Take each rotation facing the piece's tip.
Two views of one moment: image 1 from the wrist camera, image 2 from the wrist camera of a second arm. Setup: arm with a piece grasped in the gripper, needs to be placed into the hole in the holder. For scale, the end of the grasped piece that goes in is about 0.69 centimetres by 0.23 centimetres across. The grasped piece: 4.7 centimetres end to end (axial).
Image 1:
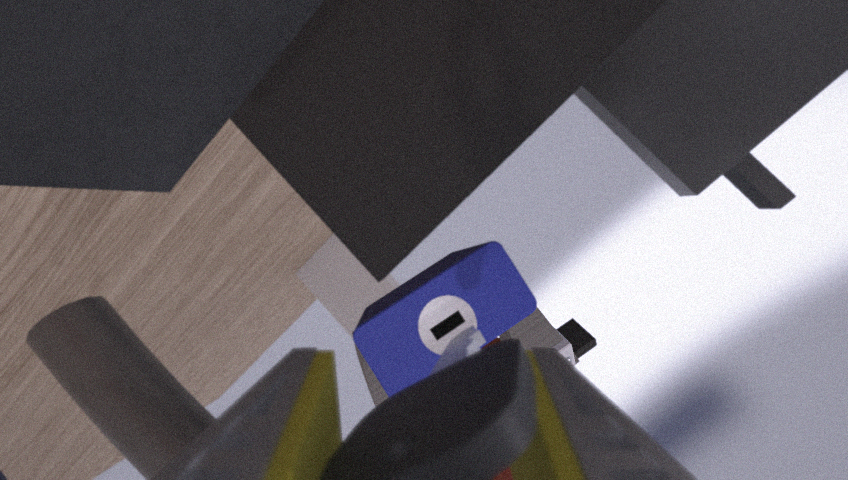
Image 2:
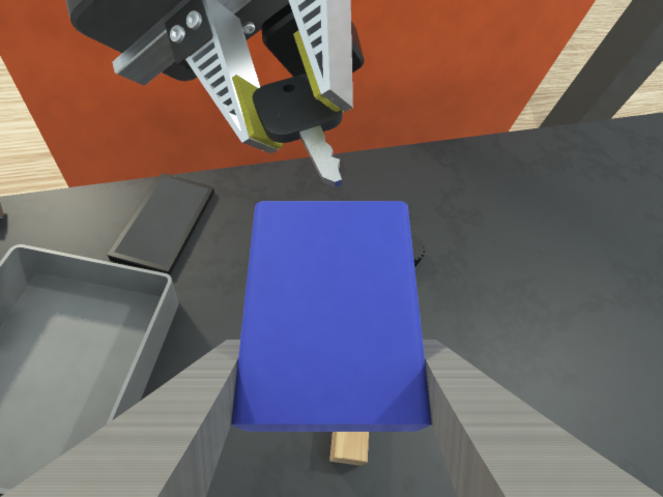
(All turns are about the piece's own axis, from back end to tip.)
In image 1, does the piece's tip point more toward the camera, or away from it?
Away
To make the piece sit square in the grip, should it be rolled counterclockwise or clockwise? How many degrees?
31 degrees counterclockwise
